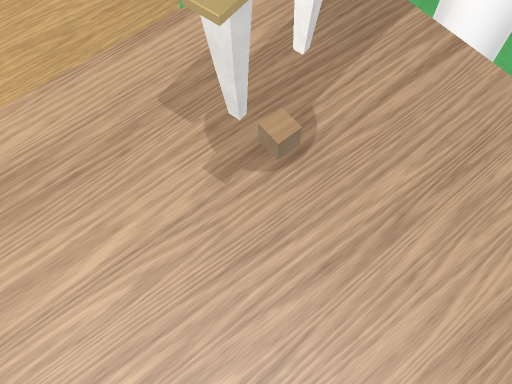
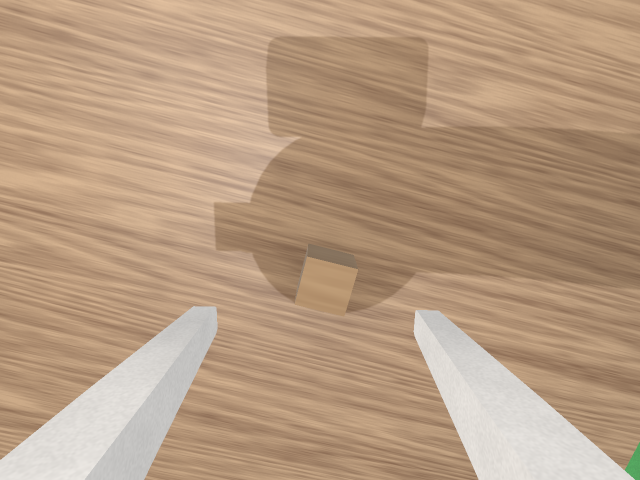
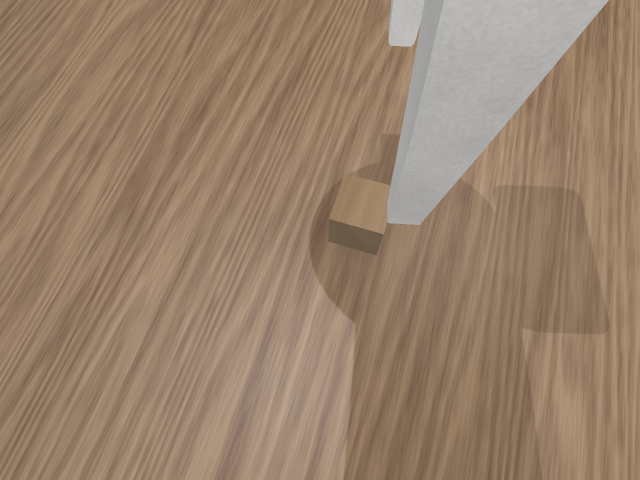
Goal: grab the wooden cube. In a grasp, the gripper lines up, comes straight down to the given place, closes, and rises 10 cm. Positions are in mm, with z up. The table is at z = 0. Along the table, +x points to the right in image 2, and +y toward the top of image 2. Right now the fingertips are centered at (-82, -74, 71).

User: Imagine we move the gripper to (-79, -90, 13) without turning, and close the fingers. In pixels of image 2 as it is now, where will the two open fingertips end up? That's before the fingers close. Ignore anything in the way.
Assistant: (257, 295) and (389, 297)

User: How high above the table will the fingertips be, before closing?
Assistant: 13 mm

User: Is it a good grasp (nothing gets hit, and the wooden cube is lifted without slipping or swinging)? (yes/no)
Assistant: yes
